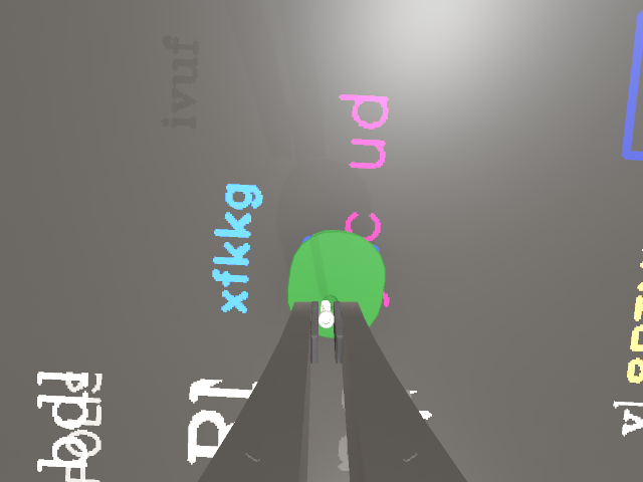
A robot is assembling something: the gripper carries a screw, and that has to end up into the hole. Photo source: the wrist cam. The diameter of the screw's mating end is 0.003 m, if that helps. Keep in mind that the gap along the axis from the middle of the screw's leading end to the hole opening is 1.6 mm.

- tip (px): (325, 304)
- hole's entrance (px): (330, 302)
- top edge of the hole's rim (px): (330, 296)
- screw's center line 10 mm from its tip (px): (325, 312)
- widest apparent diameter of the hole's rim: 12 px
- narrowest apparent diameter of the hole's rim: 12 px
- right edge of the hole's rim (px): (336, 302)
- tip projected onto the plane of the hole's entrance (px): (325, 303)
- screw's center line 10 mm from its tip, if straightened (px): (325, 312)
